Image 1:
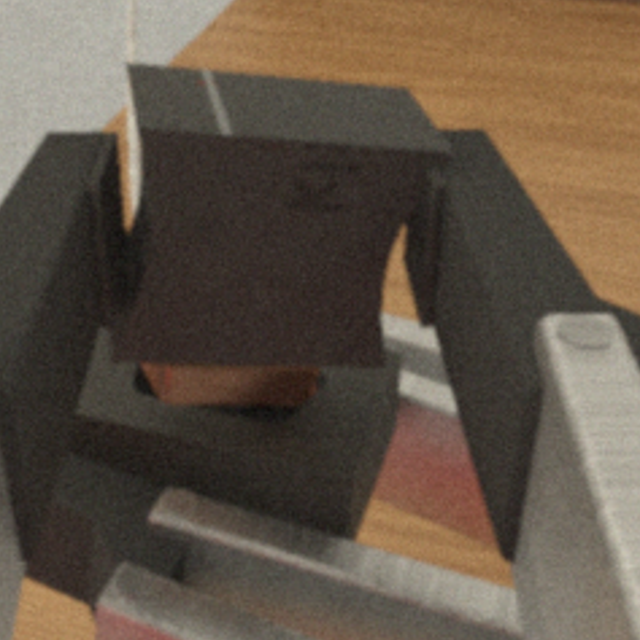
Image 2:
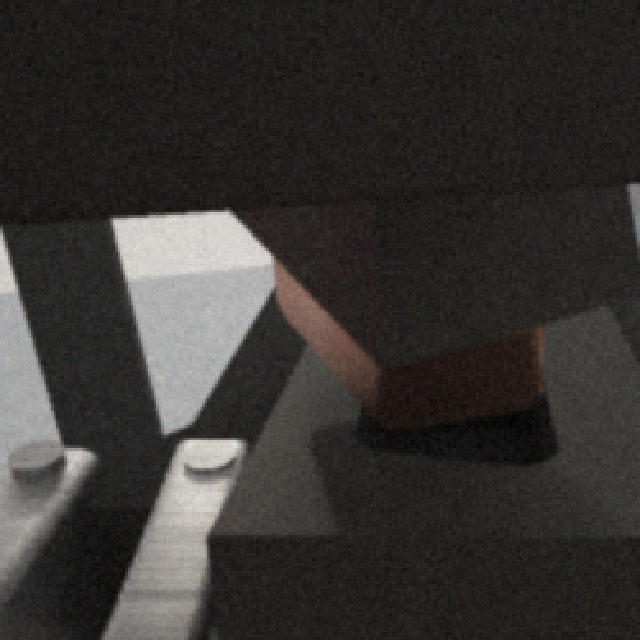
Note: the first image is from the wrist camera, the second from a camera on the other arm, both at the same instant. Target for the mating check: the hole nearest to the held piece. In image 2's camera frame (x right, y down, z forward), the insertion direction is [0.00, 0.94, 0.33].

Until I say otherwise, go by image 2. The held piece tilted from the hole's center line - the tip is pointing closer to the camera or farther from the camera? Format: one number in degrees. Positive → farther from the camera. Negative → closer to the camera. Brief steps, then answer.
If it were straight, the held piece would be seen about 71° from end-on
It's seen about 60° from end-on
Its tail end leans 71 - 60 = 11° closer to the camera, so its tip points farther from the camera
=> 11
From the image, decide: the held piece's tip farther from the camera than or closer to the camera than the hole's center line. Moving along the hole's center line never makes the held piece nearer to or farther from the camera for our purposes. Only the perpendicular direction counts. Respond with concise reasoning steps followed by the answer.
Image 2: tip at [390, 346], hole at [456, 385]
Image 1: tip at [230, 379], hole at [222, 380]
Let g be the gap along the axis, d the offset away from image 2's camera, and s the offset to the right in image 2
s ≈ -5.4 mm
In image 2 it looks 3.2 mm out along the axis: 0.93 g + 0.36 d + 0.01 s = 3.2
In image 1 it looks 1.1 mm across the axis (right is positive): -0.94 d + 0.34 s = 1.1
Solving: g = 4.7 mm, d = -3.1 mm
=> closer
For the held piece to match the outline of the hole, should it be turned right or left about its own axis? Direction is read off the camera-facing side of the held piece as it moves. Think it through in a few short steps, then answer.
Across its tip, its midline runs from [326, 364] to [450, 330]
Matched to the hole, that would run from [321, 346] to [459, 347]
So it's rolled about 30° right
=> left
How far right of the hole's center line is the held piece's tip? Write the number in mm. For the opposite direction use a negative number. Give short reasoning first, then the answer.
Tip at [390, 346], hole at [456, 385]
Gap along the axis ≈ 4.7 mm
Pushed straight in, it lands at [392, 400]
Its miss has a component of 64.5 px left
Scale that way ≈ 11.84 px/mm
Offset = 64.5 / 11.84 = 5.4 mm
=> -5.4
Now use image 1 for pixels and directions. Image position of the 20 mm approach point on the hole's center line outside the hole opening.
[219, 270]
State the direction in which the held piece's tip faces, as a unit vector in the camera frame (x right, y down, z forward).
[-0.16, 0.83, 0.53]
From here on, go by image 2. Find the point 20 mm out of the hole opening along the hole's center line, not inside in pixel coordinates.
[455, 149]
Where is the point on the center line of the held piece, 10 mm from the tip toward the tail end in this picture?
[385, 231]
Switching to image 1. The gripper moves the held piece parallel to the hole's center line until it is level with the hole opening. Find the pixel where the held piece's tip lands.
[230, 404]
